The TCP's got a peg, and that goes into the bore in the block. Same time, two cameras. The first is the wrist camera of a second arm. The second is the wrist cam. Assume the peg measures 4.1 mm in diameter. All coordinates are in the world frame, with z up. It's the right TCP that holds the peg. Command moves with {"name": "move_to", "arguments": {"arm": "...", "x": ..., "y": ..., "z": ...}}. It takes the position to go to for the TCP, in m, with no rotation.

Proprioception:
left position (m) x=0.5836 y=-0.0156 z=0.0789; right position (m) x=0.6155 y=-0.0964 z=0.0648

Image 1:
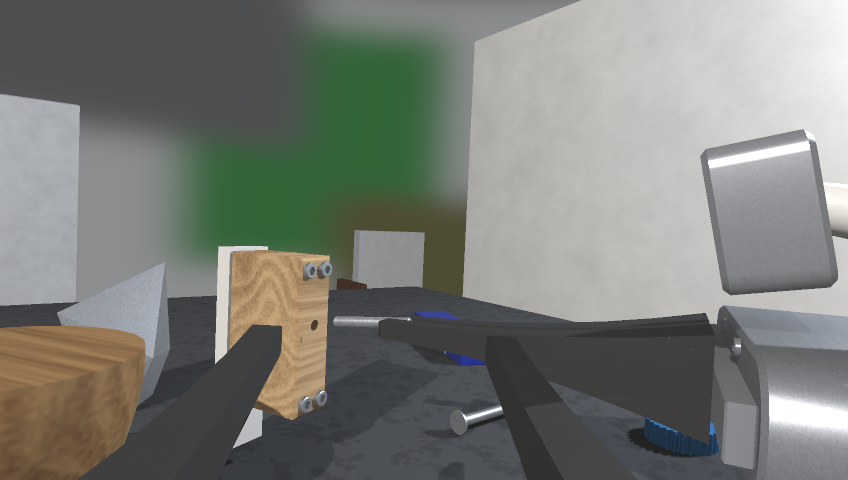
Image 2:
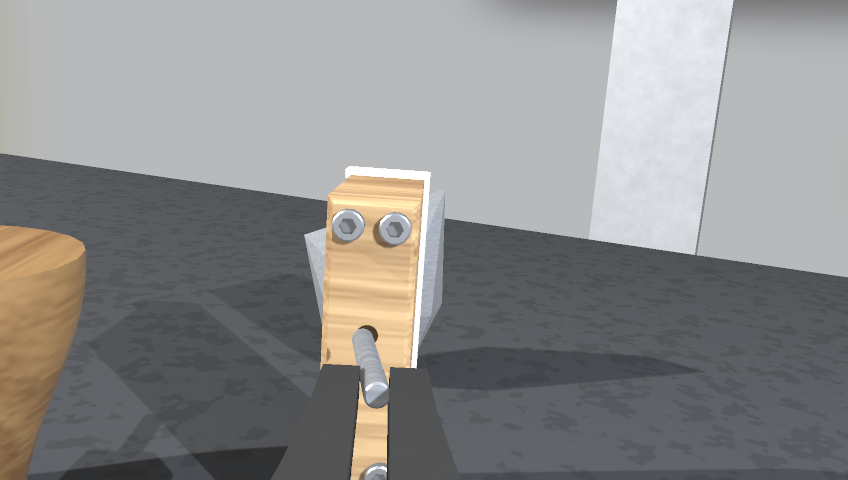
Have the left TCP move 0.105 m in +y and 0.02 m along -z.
{"name": "move_to", "arguments": {"arm": "left", "x": 0.5836, "y": 0.0894, "z": 0.0589}}
